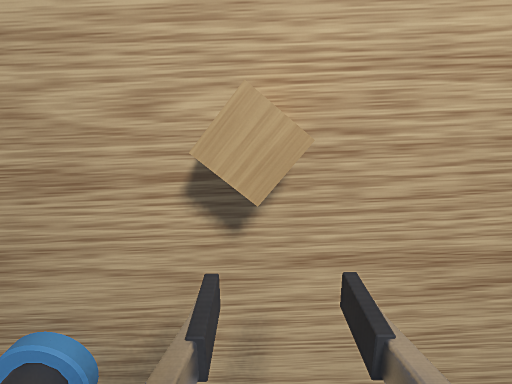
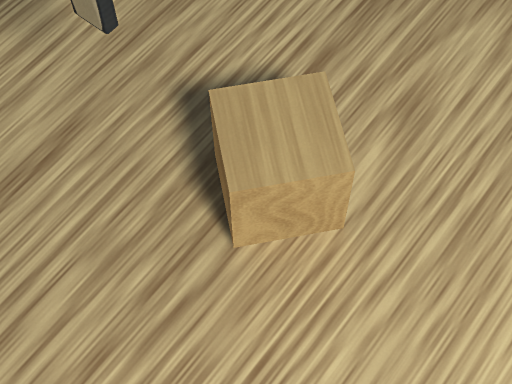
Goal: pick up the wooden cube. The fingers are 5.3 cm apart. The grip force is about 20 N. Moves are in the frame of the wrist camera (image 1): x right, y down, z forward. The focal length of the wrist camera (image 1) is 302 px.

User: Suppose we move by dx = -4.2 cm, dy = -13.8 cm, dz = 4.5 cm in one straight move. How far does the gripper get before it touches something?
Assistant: All the way

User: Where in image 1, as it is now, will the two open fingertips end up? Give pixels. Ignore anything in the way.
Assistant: (157, 30) and (247, 28)

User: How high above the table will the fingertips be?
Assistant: 4.6 cm

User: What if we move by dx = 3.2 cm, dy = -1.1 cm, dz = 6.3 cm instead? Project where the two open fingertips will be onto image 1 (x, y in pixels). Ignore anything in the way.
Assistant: (280, 241) and (362, 240)

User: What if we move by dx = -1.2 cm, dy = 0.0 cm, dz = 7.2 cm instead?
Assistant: (214, 256) and (292, 255)

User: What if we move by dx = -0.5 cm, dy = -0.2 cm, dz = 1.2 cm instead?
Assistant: (213, 278) and (323, 277)
